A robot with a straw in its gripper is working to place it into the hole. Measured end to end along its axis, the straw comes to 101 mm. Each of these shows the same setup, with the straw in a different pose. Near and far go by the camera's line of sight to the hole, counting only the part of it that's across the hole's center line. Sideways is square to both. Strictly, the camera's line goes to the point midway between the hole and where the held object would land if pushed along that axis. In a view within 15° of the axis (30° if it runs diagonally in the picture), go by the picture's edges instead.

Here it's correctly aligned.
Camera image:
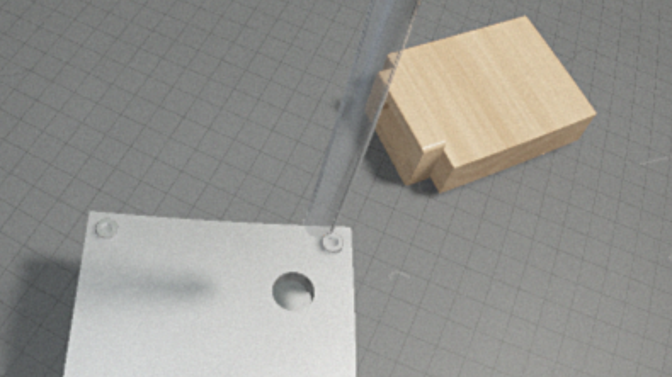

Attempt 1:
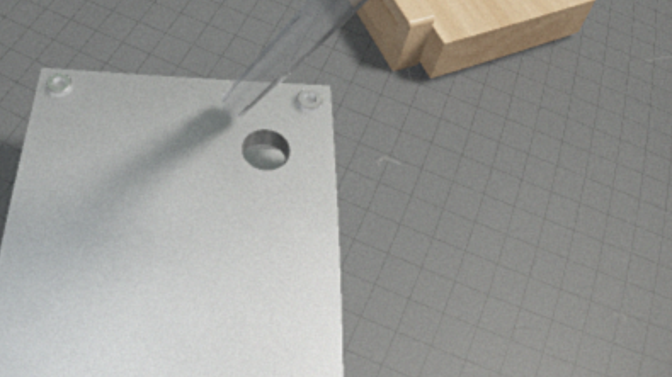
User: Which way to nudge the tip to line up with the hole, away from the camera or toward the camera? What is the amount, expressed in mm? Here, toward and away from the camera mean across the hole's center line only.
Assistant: toward, 7 mm
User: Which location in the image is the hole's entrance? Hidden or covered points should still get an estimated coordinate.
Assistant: (265, 149)
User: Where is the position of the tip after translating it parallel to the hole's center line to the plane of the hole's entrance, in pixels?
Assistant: (233, 119)
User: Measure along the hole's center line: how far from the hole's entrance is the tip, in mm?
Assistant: 7 mm

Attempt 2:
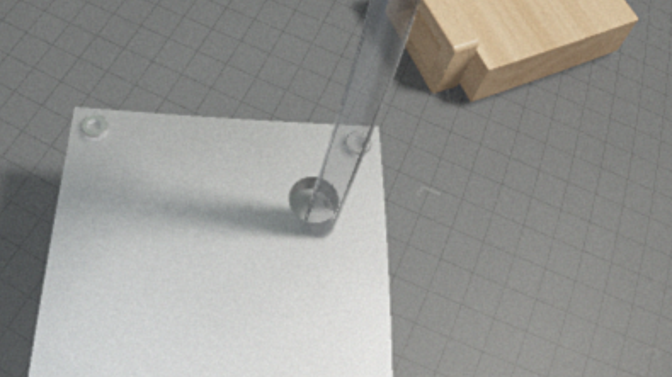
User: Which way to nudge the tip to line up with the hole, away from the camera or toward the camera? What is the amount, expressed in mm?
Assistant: away, 5 mm
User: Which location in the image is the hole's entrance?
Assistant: (313, 199)
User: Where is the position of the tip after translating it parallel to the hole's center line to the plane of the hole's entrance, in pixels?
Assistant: (319, 224)
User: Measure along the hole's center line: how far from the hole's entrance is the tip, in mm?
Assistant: 0 mm

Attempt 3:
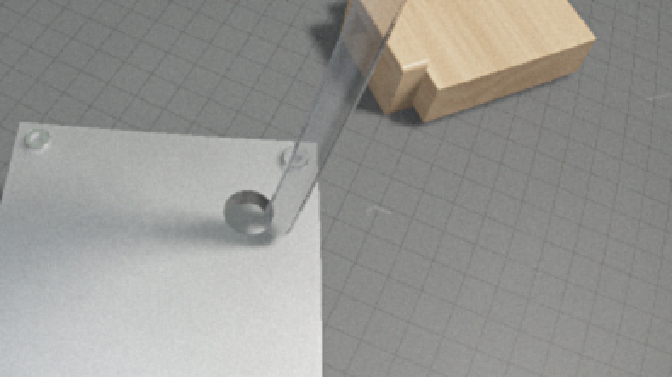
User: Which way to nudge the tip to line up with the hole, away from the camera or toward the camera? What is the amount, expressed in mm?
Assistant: away, 4 mm
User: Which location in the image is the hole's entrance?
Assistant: (248, 211)
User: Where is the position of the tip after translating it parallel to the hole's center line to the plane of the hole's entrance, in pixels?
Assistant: (274, 233)
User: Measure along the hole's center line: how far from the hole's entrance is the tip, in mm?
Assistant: 5 mm

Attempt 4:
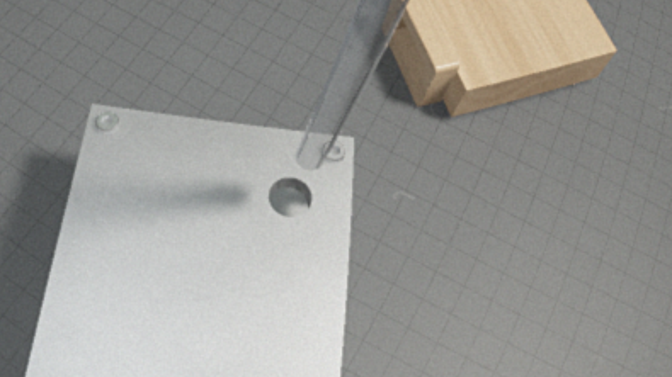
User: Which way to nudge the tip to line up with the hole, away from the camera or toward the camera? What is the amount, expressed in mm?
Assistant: away, 1 mm
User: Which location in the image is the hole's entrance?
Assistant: (290, 196)
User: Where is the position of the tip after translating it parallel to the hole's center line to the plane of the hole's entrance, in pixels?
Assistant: (294, 200)
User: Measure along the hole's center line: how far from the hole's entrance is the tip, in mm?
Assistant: 25 mm

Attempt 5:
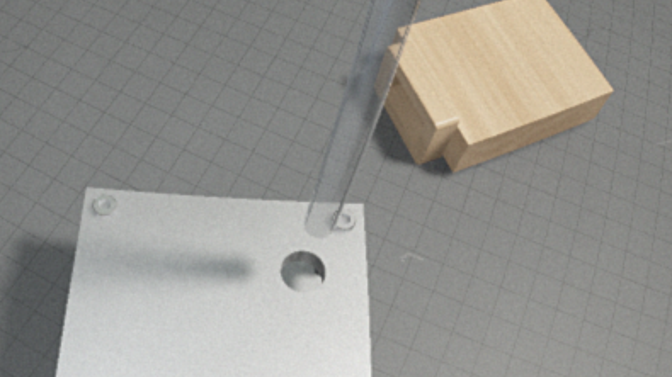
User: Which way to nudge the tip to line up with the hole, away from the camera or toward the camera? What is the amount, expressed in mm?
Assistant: 0 mm
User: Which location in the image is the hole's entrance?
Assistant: (303, 271)
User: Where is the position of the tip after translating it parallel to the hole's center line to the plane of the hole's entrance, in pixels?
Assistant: (301, 270)
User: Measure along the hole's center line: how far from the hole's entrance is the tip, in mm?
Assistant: 25 mm
